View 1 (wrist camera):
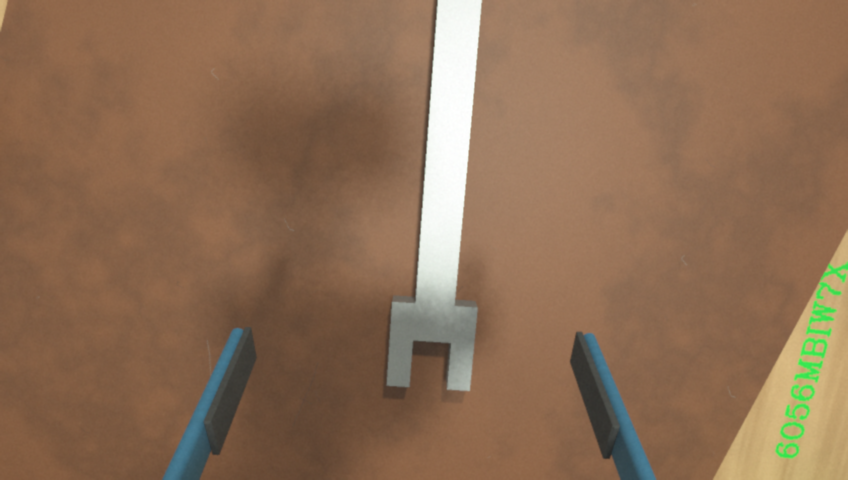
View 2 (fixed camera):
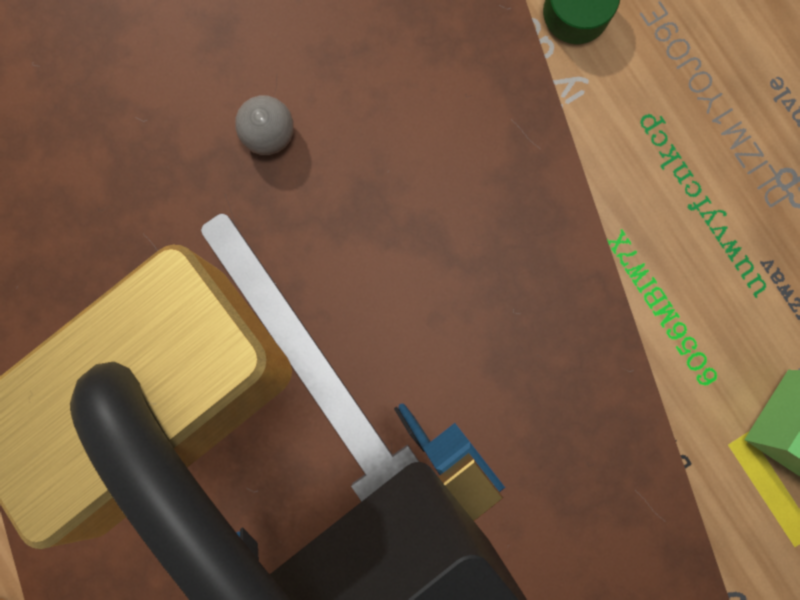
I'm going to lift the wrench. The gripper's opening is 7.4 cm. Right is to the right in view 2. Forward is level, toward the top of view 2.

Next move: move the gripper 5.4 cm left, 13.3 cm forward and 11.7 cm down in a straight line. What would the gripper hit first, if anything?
The table
